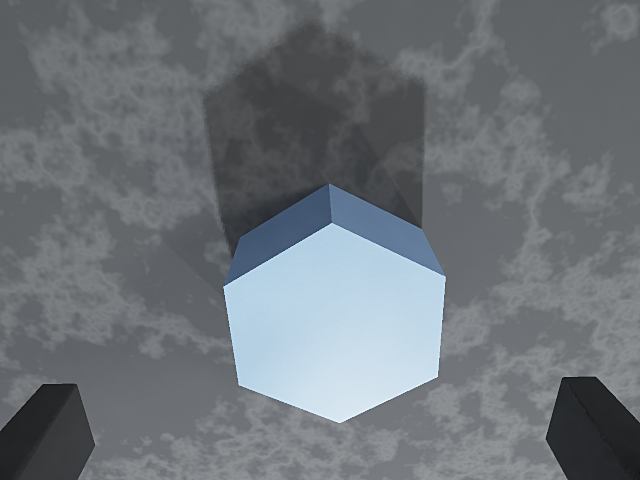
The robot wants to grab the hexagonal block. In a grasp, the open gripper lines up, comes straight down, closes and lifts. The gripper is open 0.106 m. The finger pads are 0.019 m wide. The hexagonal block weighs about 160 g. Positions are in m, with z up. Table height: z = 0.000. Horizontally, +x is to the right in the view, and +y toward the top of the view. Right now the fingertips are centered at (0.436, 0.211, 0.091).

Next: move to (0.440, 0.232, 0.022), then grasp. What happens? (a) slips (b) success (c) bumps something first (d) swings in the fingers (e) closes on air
a
